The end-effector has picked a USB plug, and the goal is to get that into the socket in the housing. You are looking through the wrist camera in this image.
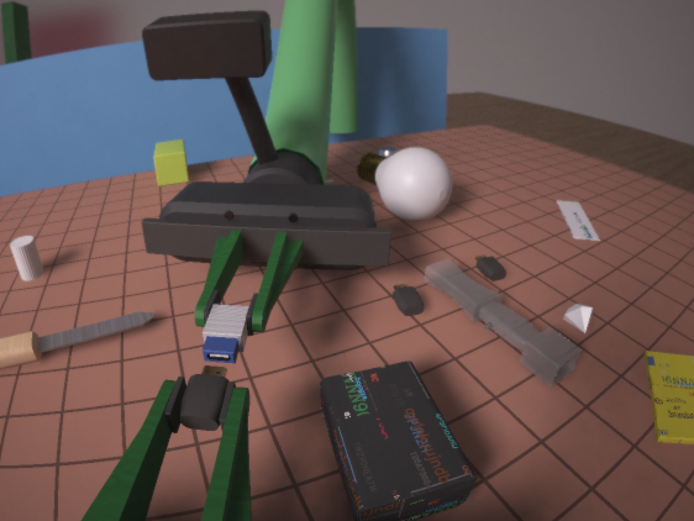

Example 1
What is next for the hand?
It's lined up and straight, so guide it straight in.
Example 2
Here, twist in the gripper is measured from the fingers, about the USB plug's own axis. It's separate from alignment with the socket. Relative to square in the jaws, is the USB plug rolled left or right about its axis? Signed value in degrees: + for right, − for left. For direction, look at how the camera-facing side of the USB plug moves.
0
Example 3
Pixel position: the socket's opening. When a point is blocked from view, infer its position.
[218, 357]
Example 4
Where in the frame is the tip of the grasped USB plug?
[215, 368]
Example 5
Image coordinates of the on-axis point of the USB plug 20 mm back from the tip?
[202, 412]
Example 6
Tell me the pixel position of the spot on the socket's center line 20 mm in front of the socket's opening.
[206, 399]
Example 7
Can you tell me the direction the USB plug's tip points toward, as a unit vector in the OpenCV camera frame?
[0.01, -0.31, 0.95]
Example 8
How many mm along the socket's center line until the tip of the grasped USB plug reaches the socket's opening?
5.6 mm
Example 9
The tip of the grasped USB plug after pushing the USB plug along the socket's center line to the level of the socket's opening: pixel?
[218, 357]
